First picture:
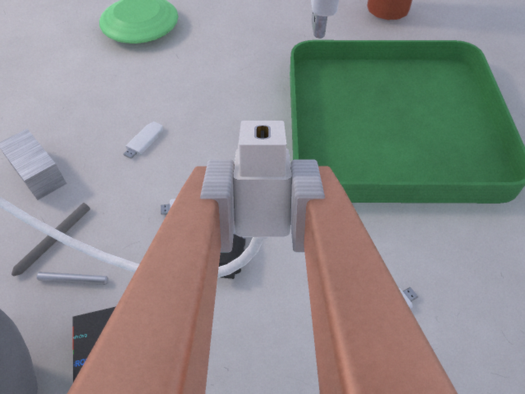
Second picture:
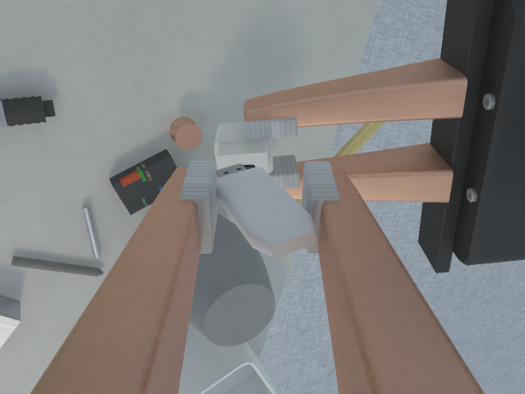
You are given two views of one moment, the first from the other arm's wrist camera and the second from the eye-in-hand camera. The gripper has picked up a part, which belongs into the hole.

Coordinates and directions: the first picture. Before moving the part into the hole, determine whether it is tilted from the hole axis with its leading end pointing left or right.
Left

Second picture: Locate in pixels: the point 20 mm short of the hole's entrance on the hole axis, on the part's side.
(240, 200)

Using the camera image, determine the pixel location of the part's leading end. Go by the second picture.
(229, 170)

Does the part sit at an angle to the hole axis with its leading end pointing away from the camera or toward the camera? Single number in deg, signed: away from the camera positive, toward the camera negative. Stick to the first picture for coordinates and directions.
23

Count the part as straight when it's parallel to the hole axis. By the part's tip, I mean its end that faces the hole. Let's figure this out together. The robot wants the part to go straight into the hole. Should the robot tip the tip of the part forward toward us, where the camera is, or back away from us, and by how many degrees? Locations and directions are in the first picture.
Forward toward us, 23 degrees.

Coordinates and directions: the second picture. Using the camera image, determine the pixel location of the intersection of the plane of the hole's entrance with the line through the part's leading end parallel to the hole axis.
(233, 135)

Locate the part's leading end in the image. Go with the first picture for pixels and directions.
(317, 28)

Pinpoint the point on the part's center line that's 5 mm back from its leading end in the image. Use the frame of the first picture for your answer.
(320, 7)

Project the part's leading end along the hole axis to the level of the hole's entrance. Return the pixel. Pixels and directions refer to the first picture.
(312, 129)

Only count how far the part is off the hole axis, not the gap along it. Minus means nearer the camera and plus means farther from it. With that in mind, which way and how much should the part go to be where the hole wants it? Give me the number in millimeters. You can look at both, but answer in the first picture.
-2.6 mm

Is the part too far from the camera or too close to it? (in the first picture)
Too far from the camera, by 2.6 mm.

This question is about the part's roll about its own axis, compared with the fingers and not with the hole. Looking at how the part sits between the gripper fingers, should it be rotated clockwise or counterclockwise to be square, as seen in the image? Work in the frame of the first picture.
Clockwise

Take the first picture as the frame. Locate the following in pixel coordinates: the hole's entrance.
(262, 132)

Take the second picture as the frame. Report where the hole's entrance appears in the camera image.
(243, 169)

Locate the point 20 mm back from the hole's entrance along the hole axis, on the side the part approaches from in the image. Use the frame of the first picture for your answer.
(262, 47)

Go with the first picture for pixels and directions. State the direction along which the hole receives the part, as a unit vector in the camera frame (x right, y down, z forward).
[0.00, 0.88, 0.48]

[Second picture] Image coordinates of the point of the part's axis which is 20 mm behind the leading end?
(256, 201)

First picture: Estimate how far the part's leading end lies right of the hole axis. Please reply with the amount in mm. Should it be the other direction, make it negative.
12.2

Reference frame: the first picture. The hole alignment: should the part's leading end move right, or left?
Left

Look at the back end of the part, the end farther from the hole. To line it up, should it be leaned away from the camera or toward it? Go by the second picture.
Away

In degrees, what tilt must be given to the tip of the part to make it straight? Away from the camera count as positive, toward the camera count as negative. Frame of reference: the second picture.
-6°
